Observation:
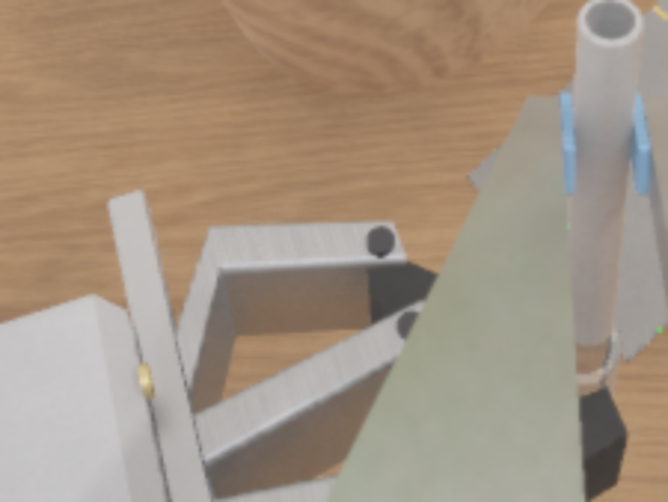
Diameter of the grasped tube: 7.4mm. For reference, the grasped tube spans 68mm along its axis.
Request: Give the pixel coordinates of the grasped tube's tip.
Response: [588, 322]
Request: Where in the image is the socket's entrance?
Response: [580, 342]
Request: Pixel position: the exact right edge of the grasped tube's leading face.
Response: [613, 326]
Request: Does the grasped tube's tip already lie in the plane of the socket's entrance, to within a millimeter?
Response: No
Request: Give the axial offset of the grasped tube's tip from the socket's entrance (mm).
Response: 4.1 mm
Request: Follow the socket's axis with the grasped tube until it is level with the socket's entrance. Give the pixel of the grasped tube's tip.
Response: [586, 335]
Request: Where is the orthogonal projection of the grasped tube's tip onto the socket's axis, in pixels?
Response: [582, 329]
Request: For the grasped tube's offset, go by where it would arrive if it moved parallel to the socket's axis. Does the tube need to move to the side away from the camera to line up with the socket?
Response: No
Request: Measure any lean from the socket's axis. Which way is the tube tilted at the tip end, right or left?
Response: Right
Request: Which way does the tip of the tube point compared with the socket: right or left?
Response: Right
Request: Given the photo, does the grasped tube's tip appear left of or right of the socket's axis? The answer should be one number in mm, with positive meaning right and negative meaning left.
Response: 0.8
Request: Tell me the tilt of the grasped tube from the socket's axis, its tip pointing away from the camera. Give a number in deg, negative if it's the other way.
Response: -0.8
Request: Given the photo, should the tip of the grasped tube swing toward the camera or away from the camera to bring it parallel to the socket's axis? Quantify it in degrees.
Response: Away, 0.8°
